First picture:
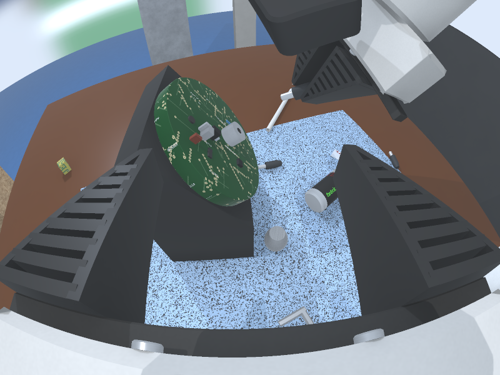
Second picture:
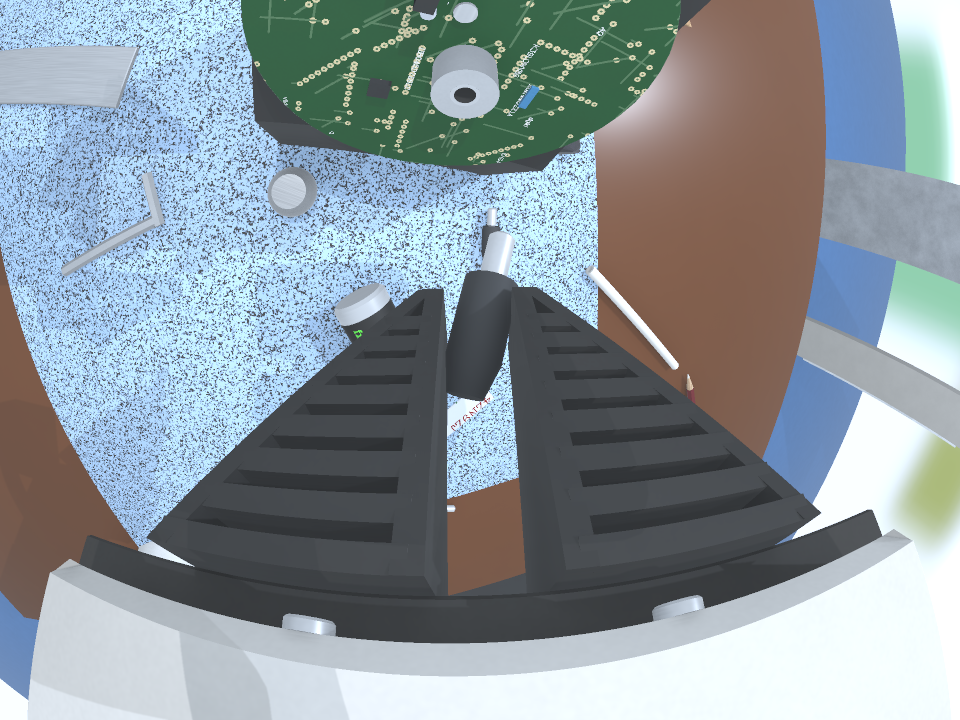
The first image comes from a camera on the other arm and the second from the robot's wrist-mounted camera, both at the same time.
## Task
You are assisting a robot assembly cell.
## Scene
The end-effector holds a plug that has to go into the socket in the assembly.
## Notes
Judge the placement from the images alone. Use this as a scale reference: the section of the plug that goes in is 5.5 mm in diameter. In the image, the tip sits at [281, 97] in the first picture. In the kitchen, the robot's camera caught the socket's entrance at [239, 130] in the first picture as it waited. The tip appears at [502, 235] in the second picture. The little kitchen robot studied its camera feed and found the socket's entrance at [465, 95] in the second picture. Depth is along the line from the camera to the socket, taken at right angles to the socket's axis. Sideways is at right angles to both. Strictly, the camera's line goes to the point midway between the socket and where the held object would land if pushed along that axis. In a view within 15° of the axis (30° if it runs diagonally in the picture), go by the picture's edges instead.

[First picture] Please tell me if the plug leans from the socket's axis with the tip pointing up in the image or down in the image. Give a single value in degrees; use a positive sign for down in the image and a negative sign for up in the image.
-12

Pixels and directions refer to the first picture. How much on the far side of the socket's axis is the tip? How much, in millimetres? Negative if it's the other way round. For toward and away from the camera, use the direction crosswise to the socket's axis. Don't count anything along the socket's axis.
4.7

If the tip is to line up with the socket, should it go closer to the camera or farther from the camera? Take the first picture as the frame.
Closer

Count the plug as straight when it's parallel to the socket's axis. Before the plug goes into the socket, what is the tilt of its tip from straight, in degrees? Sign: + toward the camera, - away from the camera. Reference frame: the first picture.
-8°
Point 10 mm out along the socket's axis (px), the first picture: [249, 124]
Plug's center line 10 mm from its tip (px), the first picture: [293, 94]
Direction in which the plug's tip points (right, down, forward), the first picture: [-0.86, 0.16, 0.48]
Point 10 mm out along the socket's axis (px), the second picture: [465, 120]
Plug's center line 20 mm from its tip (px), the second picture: [481, 325]
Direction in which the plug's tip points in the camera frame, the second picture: [0.22, -0.95, 0.21]
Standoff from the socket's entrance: 43.7 mm
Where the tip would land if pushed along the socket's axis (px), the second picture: [493, 97]
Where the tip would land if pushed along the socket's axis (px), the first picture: [237, 123]

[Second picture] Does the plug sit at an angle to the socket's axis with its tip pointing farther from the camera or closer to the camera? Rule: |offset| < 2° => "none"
none
